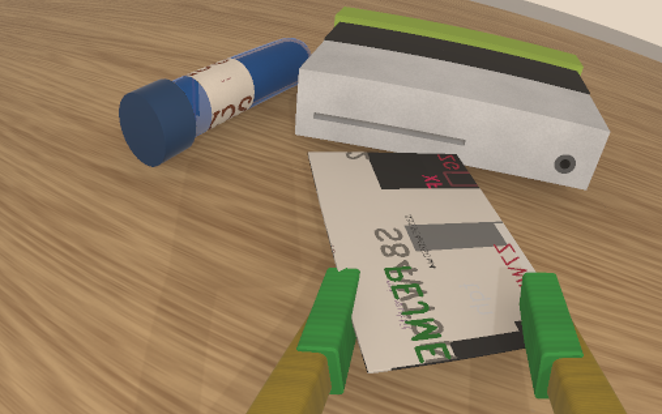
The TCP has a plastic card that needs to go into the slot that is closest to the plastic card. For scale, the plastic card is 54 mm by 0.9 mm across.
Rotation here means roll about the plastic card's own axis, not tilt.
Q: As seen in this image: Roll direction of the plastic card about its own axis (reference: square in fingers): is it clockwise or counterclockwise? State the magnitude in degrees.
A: Clockwise, 13 degrees

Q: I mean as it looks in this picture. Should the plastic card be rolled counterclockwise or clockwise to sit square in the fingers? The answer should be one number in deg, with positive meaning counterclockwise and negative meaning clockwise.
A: 13

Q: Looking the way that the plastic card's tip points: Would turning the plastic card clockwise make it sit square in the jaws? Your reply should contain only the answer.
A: No

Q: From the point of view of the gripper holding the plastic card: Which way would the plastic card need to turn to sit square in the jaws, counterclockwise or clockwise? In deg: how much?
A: Counterclockwise, 13 degrees
